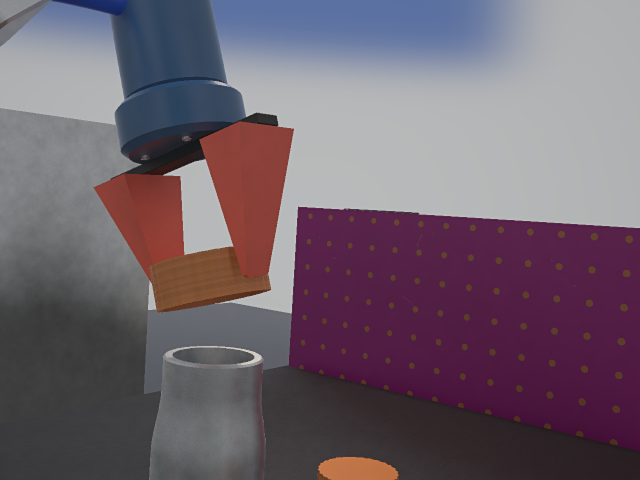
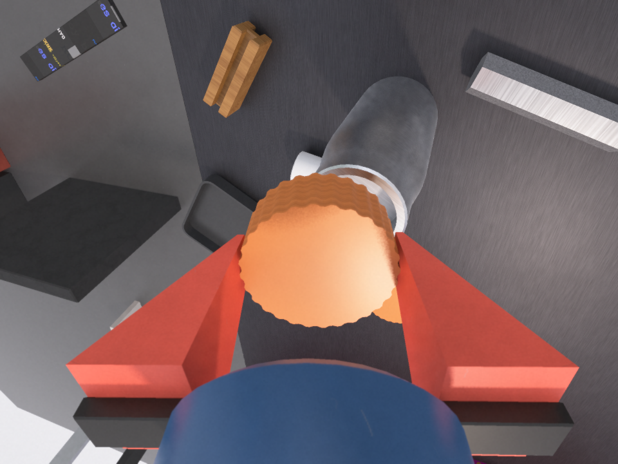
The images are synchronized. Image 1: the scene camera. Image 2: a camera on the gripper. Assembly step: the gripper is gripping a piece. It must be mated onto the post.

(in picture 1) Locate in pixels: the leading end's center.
(214, 300)
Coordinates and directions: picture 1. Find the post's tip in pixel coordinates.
(213, 355)
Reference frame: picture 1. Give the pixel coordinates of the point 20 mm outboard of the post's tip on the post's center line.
(215, 319)
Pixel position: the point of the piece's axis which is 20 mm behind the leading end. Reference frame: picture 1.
(208, 264)
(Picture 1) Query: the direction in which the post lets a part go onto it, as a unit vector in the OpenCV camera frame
[-0.06, 1.00, 0.04]
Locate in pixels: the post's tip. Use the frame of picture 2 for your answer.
(351, 214)
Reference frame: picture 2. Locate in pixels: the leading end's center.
(319, 237)
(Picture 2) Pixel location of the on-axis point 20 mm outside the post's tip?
(341, 238)
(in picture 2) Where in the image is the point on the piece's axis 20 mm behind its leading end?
(319, 266)
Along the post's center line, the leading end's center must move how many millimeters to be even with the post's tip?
32 mm
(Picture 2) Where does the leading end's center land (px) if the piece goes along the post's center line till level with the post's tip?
(339, 199)
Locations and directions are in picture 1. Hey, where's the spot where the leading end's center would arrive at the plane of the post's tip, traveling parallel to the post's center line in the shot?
(211, 359)
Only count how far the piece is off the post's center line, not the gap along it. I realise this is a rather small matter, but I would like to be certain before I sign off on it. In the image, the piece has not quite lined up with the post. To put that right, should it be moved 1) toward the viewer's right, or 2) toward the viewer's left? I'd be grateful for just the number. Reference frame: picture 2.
1
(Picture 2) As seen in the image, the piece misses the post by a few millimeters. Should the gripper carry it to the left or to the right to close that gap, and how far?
To the right, 9 mm
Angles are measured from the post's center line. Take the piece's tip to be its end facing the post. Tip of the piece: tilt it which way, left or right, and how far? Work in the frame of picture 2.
15.3° to the right
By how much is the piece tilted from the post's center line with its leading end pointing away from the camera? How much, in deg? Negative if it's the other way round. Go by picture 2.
8.3
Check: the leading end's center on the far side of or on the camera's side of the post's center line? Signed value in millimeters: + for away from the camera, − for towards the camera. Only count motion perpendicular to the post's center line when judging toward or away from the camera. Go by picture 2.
-5
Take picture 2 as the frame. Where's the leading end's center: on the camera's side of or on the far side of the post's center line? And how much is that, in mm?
Camera's side, 5 mm
